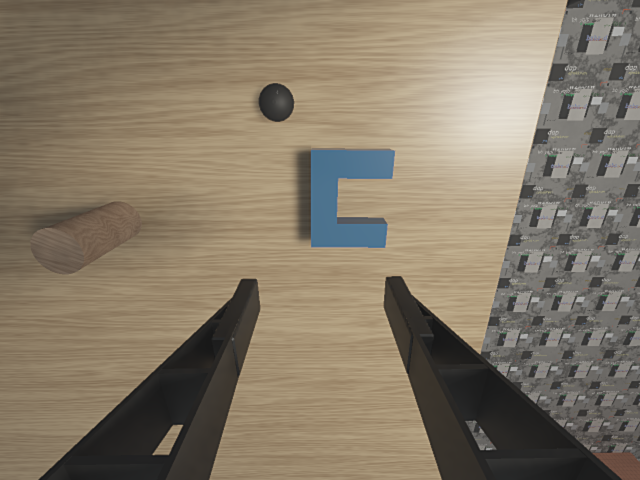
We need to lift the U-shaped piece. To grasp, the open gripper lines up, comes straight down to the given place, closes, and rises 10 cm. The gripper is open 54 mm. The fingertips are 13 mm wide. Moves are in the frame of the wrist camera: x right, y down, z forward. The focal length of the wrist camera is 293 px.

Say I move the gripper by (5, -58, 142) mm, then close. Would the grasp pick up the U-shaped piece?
No

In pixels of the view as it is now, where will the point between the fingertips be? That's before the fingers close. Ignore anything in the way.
(326, 202)

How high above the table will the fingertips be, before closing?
26 mm

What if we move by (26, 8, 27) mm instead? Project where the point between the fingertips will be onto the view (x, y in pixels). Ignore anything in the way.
(371, 299)
